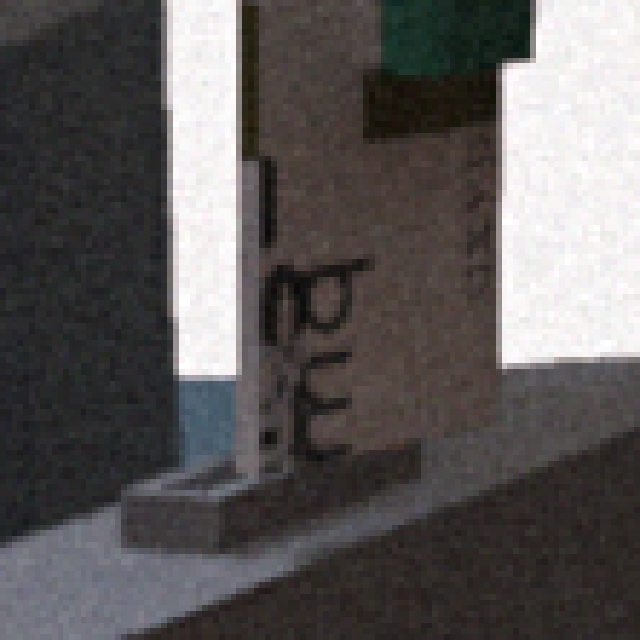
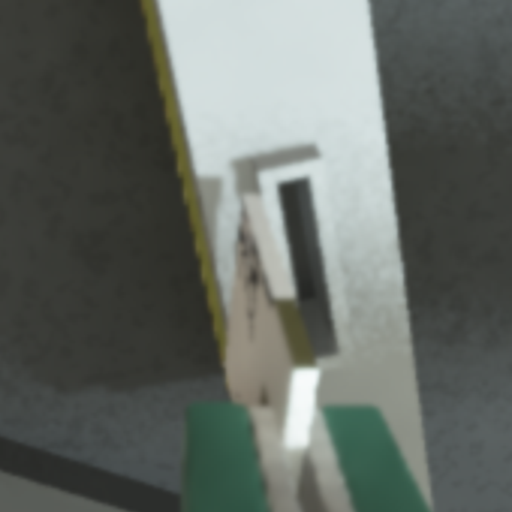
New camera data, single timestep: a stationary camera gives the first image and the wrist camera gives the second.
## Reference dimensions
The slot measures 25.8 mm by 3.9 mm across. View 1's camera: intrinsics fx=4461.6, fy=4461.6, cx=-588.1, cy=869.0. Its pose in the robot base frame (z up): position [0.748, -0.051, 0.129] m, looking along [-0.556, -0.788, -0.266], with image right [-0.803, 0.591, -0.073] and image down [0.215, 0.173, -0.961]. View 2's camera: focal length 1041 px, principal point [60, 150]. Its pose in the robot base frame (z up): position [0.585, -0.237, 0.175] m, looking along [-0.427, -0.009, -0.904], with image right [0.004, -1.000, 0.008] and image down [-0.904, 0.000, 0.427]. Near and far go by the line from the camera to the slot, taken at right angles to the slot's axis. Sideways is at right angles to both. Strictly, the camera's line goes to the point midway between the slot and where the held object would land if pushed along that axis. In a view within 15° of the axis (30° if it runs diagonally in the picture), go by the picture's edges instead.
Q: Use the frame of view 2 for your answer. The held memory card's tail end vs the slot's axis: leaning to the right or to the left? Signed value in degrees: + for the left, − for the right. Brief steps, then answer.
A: Leading end at [241, 282]
30 mm back along its center line: [287, 459]
If it were straight, that would be at [295, 457]
The difference has a component of 8.0 px to the left
At about 10.81 px/mm, that's 8.0 / 10.81 = 0.7 mm
Its tail end leans asin(0.7 / 30) = 1° that way, so its leading end points to the right
So: 1
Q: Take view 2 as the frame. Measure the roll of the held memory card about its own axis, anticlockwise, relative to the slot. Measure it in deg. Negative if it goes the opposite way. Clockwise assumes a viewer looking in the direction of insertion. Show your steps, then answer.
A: Across its leading end, its midline runs from [232, 282] to [250, 283]
Matched to the slot, that would run from [232, 284] to [250, 281]
So it's rolled about 15° clockwise
So: -15
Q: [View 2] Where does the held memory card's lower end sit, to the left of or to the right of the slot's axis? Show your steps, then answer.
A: Leading end at [241, 282], slot at [308, 272]
Gap along the axis ≈ 1.2 mm
Pushed straight in, it lands at [239, 277]
Its miss has a component of 66.7 px to the left
Scale that way ≈ 8.43 px/mm
Offset = 66.7 / 8.43 = 7.9 mm
So: Left
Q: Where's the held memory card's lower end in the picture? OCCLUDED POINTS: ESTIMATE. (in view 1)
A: [370, 449]
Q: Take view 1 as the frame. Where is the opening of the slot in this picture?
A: [274, 455]
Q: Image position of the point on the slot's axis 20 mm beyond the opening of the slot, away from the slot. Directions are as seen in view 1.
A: [268, 171]
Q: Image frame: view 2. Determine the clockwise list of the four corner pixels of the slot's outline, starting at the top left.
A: [275, 182], [309, 175], [339, 354], [308, 360]
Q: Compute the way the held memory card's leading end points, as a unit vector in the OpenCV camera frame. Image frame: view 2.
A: [0.02, -0.43, 0.90]
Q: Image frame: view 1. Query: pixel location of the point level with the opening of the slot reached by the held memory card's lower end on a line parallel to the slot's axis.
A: [370, 465]
